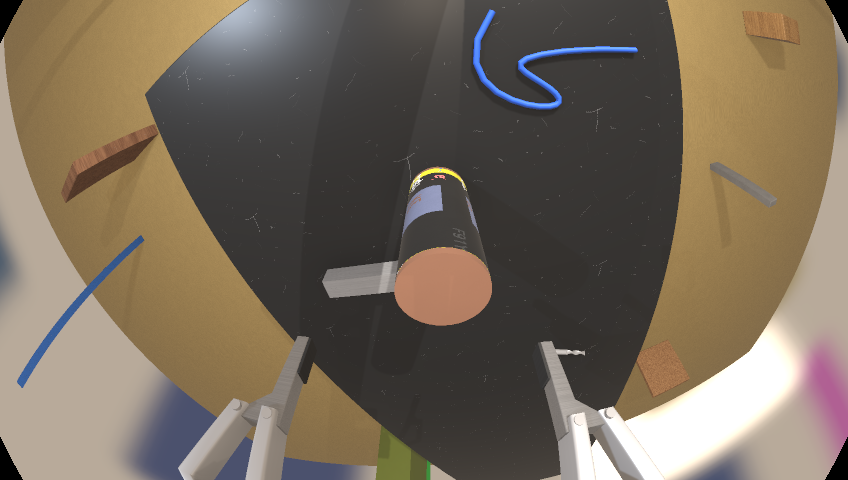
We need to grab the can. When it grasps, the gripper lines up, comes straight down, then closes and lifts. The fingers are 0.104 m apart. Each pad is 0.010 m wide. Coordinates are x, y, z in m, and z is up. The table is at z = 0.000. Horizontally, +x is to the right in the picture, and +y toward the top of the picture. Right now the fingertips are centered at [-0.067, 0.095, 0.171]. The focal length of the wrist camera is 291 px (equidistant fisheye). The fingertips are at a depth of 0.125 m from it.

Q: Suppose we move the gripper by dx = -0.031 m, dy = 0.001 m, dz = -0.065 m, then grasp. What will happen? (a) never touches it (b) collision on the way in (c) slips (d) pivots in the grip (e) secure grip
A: b

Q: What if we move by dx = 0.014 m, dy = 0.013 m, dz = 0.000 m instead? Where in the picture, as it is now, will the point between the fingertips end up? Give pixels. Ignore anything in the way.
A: [457, 333]

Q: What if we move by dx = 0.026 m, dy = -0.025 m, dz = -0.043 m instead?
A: [467, 319]
